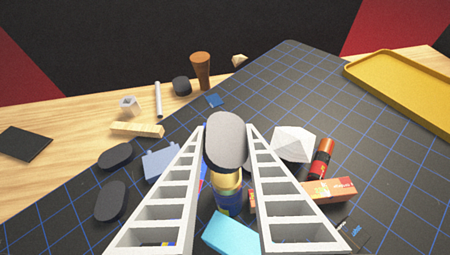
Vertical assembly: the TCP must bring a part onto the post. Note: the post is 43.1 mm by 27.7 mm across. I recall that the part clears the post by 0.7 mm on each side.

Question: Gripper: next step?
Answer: Tilt the part's tail end 19 deg to the left and 9 deg away from the viewer, pivoting on its leading end. Shift the part 4.1 mm toward the viewer. Then slide it straight on.
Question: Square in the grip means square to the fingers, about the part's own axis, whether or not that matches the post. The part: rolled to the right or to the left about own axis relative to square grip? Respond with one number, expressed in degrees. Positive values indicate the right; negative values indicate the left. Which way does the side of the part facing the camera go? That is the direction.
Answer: 0
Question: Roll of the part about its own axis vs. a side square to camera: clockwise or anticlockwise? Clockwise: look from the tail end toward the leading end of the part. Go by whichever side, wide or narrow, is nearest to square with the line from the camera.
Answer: anticlockwise
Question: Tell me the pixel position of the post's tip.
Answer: (225,167)
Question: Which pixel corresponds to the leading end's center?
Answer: (223,144)
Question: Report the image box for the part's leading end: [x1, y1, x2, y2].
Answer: [202, 119, 242, 174]
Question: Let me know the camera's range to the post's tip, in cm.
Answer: 18.2 cm
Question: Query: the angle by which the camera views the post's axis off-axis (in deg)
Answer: 27
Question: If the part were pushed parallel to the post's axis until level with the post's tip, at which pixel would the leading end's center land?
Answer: (225,163)
